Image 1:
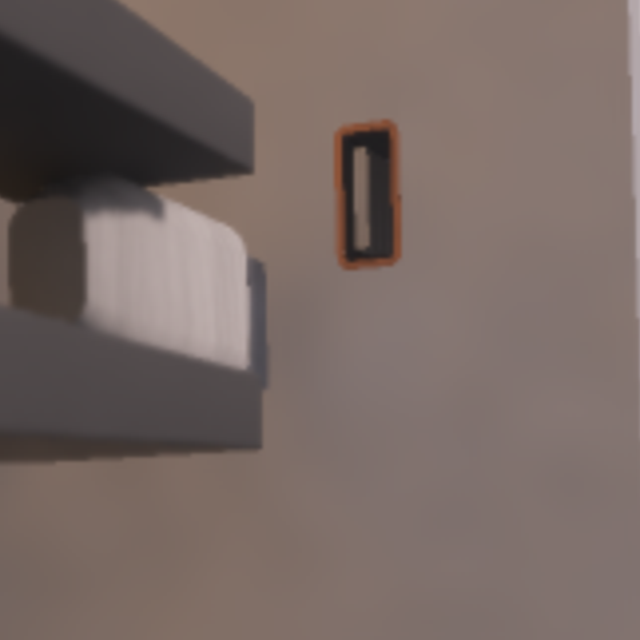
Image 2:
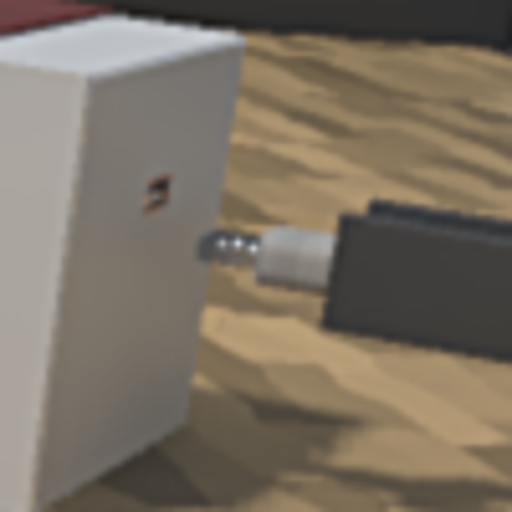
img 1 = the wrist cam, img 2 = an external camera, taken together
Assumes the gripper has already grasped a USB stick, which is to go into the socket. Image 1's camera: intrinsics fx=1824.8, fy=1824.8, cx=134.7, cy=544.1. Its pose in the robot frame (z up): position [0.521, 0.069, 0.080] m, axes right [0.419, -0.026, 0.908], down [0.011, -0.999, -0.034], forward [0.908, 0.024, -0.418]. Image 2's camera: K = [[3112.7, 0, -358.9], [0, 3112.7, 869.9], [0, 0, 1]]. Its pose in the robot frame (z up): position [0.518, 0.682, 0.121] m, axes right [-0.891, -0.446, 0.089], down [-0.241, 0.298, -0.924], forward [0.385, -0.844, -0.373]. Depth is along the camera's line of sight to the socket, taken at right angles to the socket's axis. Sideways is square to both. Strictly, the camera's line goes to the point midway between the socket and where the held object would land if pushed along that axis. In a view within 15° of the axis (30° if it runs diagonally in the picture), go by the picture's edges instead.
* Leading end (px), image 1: x=245, y=328
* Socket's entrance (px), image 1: x=367, y=195
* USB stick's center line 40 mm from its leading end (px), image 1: x=47, y=263
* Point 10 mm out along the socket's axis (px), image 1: x=334, y=174
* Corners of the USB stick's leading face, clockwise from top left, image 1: x=221, y=266, x=266, y=262, x=269, y=390, x=224, y=393
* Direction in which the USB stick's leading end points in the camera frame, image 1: [0.42, 0.01, 0.91]
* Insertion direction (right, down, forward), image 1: [0.42, 0.01, 0.91]
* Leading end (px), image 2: x=206, y=244
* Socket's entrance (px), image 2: x=157, y=194
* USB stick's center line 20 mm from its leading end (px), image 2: x=307, y=262
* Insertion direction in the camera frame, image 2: [-0.89, -0.24, 0.39]
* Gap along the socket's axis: 7.3 mm
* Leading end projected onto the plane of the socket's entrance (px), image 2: x=169, y=238
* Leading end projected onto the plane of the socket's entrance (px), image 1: x=272, y=337

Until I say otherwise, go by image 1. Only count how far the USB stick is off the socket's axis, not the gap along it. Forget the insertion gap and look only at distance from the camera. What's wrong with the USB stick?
Too far from the camera.
